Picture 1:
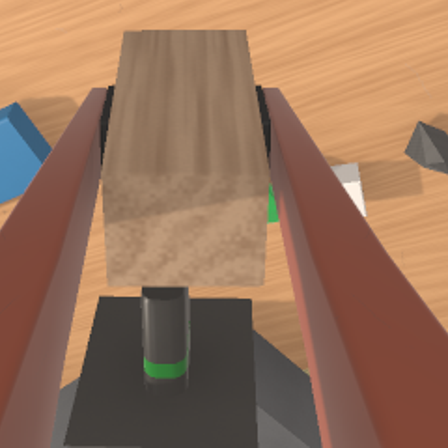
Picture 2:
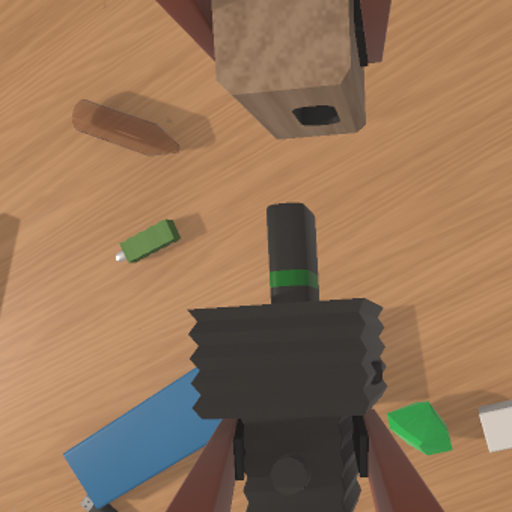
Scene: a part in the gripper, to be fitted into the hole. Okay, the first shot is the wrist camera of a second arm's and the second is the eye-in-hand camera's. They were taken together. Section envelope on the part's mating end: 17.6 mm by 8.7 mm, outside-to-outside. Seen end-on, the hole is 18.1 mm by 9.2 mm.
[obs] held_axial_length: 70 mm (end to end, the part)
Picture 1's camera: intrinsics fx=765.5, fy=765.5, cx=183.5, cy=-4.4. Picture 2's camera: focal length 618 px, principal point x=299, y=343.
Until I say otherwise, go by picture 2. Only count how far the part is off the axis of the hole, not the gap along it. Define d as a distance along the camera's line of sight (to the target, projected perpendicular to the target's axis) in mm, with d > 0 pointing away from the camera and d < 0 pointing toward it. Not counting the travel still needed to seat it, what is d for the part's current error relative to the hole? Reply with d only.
3
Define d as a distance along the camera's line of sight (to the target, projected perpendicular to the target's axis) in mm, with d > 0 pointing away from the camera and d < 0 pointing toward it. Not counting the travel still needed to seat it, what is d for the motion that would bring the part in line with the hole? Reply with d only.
-3
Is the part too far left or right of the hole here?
left
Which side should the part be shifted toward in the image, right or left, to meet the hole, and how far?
Right, 7 mm
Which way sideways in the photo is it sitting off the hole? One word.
left
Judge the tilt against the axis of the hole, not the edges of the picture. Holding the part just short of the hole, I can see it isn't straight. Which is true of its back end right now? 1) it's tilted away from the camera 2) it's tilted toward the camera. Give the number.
2
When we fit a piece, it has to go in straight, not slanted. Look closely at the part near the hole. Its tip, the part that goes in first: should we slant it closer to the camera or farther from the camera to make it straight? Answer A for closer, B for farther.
A
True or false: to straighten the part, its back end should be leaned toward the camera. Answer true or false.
false
